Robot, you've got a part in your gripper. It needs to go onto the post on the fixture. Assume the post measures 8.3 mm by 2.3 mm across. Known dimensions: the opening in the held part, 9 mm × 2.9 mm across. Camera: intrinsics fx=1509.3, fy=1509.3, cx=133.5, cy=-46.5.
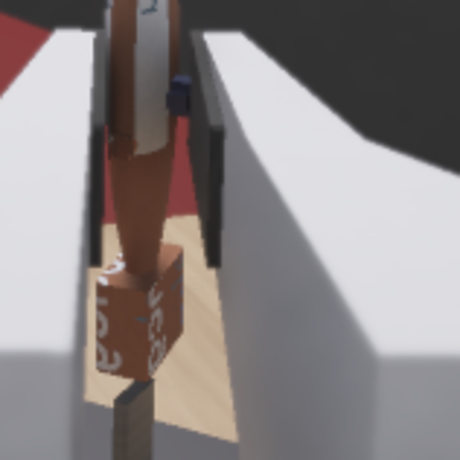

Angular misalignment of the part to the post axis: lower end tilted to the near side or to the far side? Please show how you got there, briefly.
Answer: Lower end at (140, 352)
30 mm back along its center line: (142, 137)
If it were straight, that would be at (147, 129)
The difference has a component of 6.7 px to the near side
At about 2.52 px/mm, that's 6.7 / 2.52 = 2.7 mm
Its rear end leans asin(2.7 / 30) = 5° that way, so its lower end points to the far side
Answer: Far side
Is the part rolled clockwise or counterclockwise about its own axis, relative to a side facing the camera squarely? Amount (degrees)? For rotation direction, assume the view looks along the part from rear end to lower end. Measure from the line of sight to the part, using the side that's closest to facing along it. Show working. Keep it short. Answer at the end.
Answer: Across its lower end, its midline runs from (115, 347) to (166, 358)
Square to the camera, that would run from (113, 352) to (167, 353)
So it's rolled about 21° clockwise
Answer: 21° clockwise
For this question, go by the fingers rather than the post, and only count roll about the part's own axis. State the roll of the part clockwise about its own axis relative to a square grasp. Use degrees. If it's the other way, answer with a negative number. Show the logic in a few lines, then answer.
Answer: Across its lower end, its midline runs from (115, 347) to (166, 358)
Square in the fingers, that would run from (113, 352) to (167, 352)
So it's rolled about 23° clockwise
Answer: 23
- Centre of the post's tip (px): (134, 389)
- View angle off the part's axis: 59°
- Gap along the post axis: 4.4 mm
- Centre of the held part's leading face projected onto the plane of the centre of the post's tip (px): (139, 384)
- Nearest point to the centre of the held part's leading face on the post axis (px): (135, 357)
